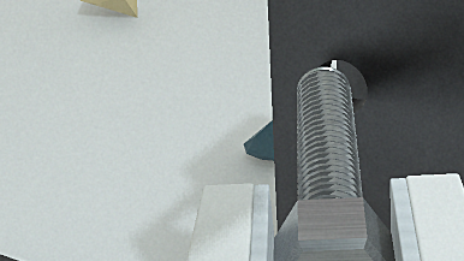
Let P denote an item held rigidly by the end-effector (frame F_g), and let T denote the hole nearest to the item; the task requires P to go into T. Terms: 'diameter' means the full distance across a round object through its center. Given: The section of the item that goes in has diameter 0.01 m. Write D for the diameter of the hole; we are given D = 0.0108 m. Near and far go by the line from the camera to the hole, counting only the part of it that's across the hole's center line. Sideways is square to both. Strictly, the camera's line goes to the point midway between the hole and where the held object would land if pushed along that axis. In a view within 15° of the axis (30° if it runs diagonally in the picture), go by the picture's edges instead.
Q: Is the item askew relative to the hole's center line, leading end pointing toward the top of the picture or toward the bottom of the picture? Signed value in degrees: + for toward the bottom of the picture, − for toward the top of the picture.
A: -24
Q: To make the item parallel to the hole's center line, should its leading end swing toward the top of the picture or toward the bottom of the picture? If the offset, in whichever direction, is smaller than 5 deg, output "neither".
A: down
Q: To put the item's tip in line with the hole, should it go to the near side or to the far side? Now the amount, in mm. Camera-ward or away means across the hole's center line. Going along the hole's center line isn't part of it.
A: 0.6 mm to the near side
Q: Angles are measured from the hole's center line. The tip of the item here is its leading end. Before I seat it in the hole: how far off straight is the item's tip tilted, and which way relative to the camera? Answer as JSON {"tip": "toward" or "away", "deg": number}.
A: {"tip": "away", "deg": 14}
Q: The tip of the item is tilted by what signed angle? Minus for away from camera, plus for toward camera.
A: -14°
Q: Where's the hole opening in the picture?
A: [340, 87]
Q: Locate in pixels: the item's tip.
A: [323, 88]
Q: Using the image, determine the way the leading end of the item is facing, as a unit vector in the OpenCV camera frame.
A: [0.07, -0.52, 0.85]
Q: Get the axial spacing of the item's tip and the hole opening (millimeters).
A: 3.6
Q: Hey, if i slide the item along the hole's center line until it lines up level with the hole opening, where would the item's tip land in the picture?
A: [331, 82]
